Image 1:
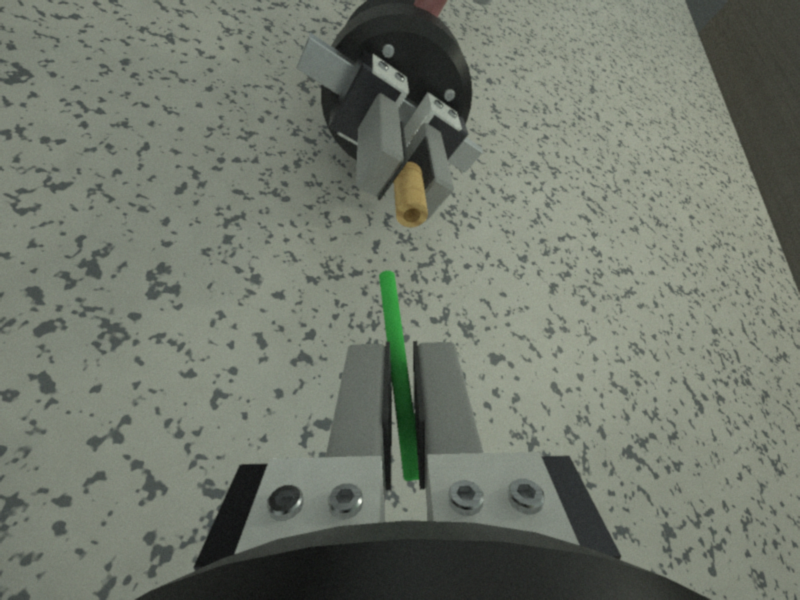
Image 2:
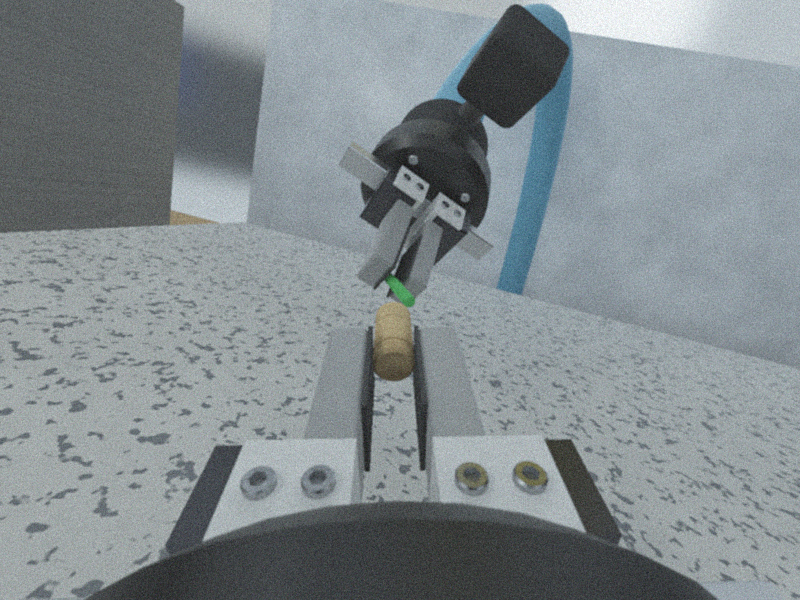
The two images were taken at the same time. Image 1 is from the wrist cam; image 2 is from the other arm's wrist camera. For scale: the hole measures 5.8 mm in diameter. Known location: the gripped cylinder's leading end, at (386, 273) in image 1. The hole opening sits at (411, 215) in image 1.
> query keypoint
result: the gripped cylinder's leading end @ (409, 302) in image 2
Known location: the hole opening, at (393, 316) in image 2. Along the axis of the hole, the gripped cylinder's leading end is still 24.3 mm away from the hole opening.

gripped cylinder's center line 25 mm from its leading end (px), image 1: (396, 351)
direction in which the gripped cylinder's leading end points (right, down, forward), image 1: [-0.13, -0.89, 0.43]
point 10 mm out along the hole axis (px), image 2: (393, 302)
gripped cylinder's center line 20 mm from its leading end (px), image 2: (397, 288)
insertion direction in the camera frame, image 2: [0.02, 0.45, -0.89]
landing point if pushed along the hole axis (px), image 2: (413, 336)
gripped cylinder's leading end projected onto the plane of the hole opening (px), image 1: (384, 222)
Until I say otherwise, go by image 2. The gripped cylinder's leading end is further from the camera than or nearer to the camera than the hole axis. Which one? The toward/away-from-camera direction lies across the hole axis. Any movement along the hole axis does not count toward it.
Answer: further
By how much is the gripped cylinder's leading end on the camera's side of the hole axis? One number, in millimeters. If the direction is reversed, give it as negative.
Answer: -7.7
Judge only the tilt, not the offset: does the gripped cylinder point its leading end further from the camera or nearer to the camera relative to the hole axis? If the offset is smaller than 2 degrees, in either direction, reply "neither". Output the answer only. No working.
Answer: nearer
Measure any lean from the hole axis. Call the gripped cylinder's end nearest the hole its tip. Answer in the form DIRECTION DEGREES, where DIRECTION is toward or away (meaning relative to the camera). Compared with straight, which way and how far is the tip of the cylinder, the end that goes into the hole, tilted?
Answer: toward 9
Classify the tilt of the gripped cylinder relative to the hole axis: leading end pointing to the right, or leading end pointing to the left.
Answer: right
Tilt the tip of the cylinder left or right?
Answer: Left
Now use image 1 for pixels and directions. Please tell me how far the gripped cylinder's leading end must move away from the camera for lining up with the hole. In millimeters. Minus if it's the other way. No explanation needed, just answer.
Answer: -2.2
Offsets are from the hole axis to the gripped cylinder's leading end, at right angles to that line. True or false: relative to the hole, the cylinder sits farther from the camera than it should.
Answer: True
